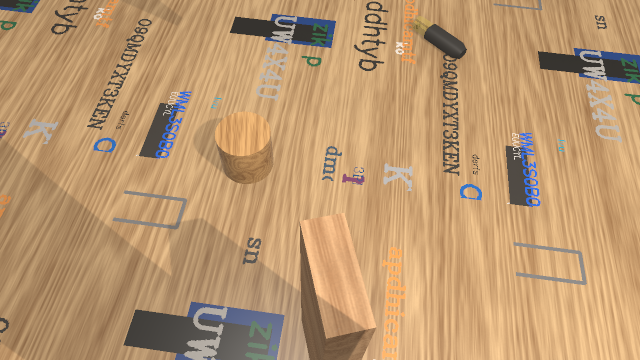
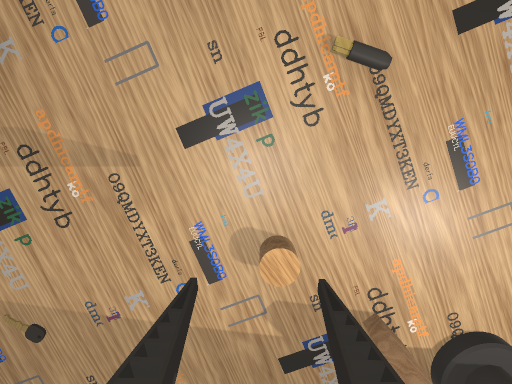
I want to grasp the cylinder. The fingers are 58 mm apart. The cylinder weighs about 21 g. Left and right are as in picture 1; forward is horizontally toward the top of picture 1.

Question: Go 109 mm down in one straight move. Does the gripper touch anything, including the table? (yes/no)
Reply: no
